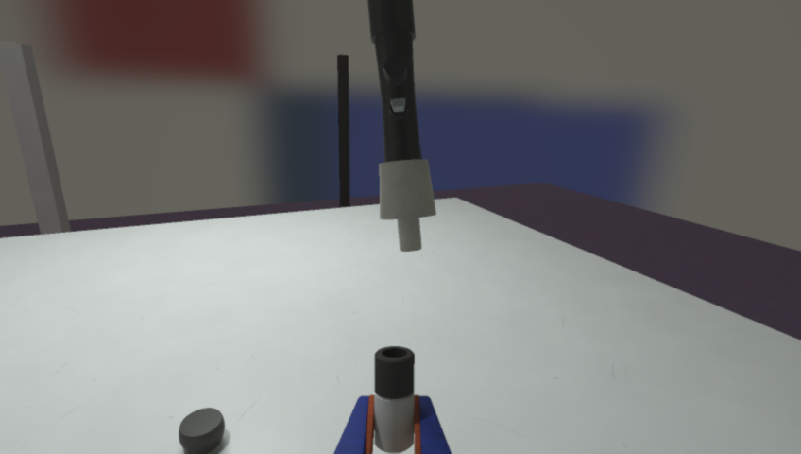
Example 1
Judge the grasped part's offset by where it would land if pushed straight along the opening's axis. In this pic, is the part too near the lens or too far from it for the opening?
Too far
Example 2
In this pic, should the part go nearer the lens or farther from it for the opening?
Nearer
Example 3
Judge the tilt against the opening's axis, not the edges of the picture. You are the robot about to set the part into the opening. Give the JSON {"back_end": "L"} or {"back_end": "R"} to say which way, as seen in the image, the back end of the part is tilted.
{"back_end": "L"}
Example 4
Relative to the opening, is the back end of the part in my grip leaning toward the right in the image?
No
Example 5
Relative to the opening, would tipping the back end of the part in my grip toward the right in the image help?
Yes
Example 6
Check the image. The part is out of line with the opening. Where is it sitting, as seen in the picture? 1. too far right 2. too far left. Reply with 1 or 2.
1
